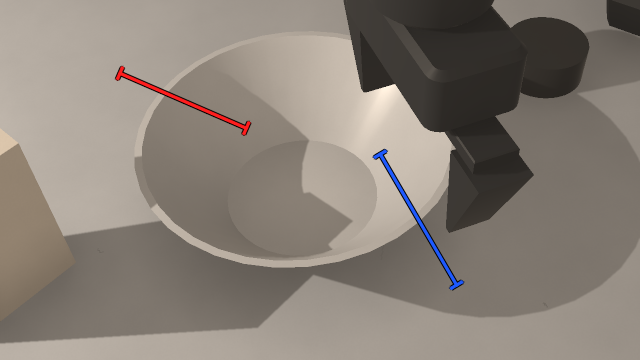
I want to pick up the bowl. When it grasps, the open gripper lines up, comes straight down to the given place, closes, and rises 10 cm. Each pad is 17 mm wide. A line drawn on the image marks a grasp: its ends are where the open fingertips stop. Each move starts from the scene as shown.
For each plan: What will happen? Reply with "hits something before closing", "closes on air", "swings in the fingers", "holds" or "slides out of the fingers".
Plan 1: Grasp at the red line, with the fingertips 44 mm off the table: swings in the fingers
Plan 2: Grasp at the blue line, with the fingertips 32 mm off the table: swings in the fingers
